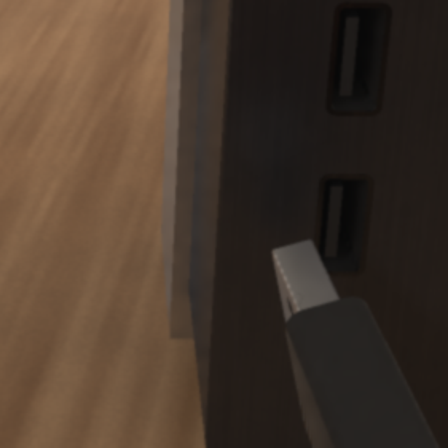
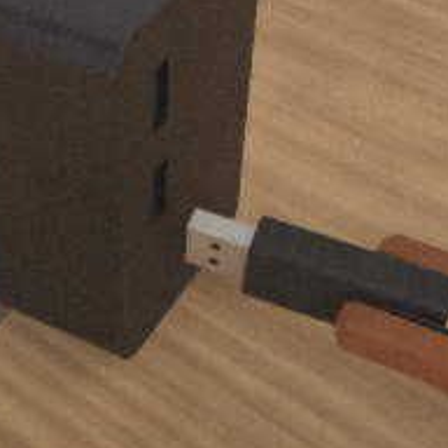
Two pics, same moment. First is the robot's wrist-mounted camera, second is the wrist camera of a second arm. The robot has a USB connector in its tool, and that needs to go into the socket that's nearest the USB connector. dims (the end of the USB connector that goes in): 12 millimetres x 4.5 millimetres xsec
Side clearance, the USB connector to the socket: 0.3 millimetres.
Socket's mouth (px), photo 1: [342, 225]
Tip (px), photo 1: [298, 284]
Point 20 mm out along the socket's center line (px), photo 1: [377, 332]
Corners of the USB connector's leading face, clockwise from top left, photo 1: [271, 248], [311, 237], [325, 318], [287, 329]
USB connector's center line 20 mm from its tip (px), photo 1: [360, 423]
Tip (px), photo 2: [189, 234]
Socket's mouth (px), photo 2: [159, 191]
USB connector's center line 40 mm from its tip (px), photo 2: [397, 304]
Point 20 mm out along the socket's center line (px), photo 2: [253, 227]
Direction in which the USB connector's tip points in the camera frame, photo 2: [-0.93, -0.33, 0.13]
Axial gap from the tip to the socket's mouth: 10.1 mm
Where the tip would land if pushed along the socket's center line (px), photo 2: [142, 216]
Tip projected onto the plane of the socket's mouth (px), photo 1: [286, 234]
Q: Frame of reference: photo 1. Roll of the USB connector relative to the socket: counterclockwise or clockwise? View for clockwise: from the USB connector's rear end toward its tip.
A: Counterclockwise
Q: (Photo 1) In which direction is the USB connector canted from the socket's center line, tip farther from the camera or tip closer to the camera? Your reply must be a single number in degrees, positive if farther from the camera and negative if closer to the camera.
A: -8
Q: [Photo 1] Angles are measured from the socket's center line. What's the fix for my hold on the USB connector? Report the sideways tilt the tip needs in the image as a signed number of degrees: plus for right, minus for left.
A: 7°
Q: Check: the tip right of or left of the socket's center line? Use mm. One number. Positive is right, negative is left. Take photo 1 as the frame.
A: -6.6
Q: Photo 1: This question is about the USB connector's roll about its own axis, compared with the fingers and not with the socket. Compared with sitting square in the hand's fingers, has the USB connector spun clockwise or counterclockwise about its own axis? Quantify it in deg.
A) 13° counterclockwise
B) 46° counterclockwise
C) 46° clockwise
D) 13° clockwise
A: A
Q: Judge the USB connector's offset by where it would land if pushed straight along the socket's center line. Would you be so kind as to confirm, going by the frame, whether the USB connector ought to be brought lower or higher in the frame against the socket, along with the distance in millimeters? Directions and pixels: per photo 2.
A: Higher, 5.4 mm
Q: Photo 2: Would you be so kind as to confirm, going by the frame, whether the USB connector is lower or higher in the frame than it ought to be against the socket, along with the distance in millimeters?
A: Lower, 5.4 mm
